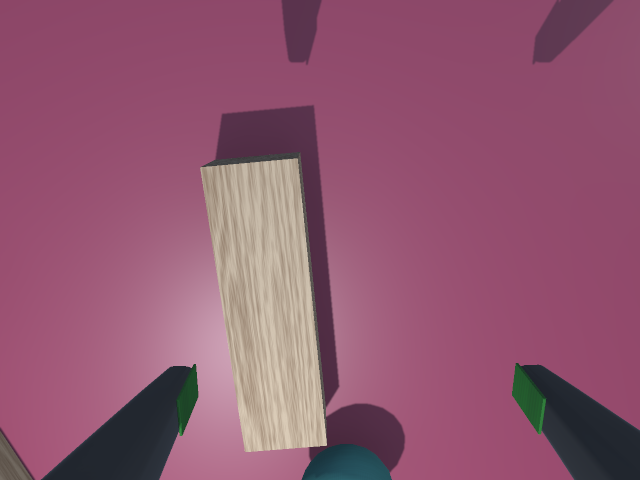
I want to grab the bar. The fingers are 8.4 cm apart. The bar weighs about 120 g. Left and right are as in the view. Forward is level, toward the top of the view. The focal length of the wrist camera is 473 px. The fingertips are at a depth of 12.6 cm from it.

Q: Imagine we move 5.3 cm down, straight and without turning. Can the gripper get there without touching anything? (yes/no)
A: yes

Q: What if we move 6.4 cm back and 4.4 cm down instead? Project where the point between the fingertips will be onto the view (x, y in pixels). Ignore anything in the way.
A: (343, 461)

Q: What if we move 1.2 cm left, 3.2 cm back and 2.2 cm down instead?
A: (312, 428)
